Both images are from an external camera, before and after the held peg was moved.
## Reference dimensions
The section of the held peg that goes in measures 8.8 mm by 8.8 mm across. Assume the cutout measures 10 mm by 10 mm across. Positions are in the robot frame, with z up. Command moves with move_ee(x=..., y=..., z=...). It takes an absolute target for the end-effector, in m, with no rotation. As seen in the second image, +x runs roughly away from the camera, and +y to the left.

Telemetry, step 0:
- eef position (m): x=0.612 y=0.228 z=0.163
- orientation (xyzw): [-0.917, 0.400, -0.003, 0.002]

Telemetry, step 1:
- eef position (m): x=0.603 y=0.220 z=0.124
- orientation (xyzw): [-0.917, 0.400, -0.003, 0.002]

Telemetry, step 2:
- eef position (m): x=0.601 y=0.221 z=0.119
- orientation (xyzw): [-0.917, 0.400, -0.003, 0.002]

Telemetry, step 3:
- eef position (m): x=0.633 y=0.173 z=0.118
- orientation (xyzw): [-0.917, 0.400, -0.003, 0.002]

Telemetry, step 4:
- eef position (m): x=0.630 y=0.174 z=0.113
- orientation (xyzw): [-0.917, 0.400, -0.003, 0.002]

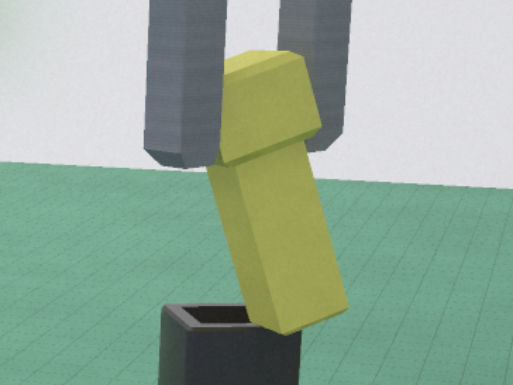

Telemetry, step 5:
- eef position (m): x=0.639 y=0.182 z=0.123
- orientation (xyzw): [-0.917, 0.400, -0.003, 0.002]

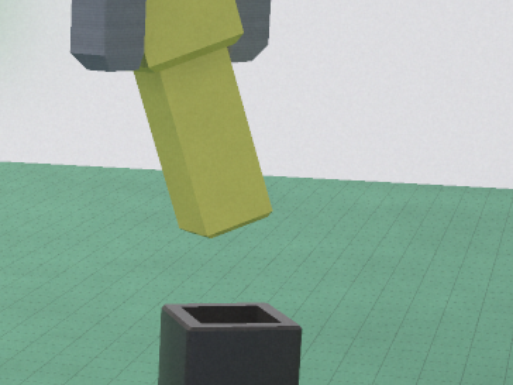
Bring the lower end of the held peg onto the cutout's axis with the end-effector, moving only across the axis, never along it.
move_ee(x=0.640, y=0.181, z=0.123)
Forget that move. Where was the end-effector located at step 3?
x=0.633 y=0.173 z=0.118
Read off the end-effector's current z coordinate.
0.123 m
